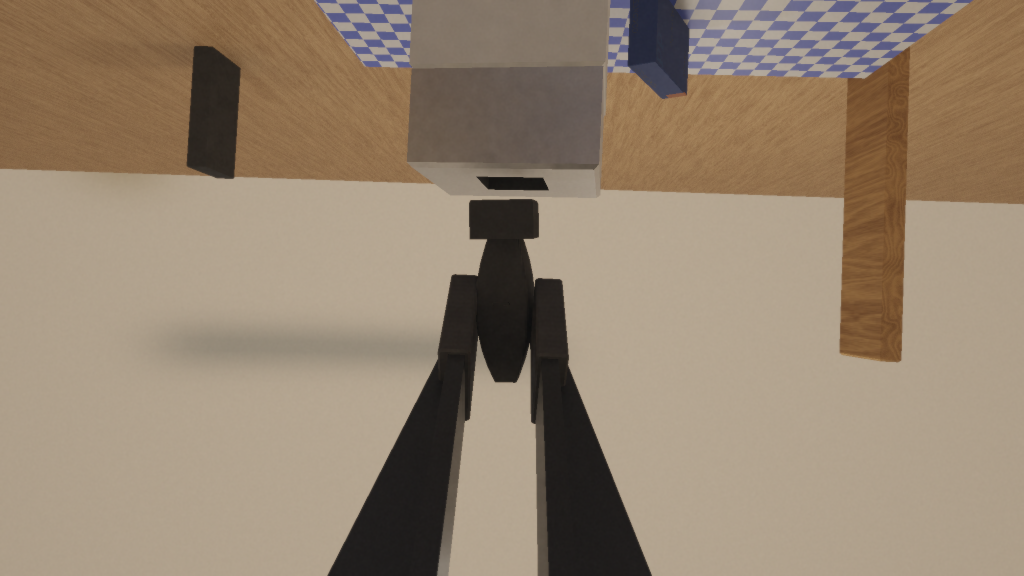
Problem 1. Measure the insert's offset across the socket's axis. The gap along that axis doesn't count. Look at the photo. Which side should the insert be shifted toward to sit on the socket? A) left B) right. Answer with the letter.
B
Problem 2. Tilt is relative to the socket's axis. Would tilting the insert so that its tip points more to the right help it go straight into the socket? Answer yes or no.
yes
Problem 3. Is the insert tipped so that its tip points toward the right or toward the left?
Its tip points toward the left.
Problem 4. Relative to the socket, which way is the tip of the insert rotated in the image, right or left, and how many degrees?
Left, 3 degrees
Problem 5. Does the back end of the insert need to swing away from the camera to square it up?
No
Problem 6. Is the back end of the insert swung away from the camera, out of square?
Yes
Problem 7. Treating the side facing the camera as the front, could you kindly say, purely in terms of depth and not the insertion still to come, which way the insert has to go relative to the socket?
Toward the back
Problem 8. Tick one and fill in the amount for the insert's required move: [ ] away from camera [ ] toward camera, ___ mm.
Away from camera, 9 mm
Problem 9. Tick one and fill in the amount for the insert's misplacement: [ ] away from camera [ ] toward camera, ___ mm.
Toward camera, 9 mm
